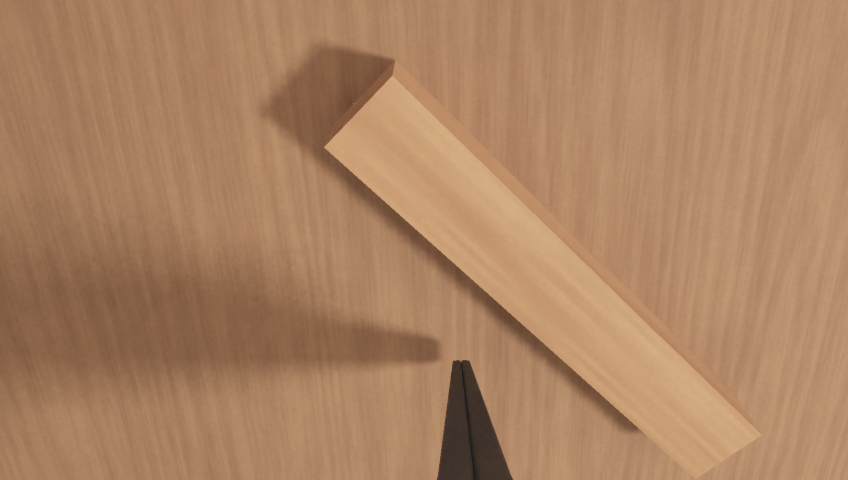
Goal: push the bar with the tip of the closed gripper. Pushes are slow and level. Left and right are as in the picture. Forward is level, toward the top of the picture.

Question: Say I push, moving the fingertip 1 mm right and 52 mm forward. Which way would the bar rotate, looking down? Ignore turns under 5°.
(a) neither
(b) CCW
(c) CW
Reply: c
